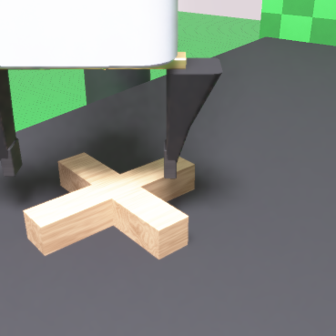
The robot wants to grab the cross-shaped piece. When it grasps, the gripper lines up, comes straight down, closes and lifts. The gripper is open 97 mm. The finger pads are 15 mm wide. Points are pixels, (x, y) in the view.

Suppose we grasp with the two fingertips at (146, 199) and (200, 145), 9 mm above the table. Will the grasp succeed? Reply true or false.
false
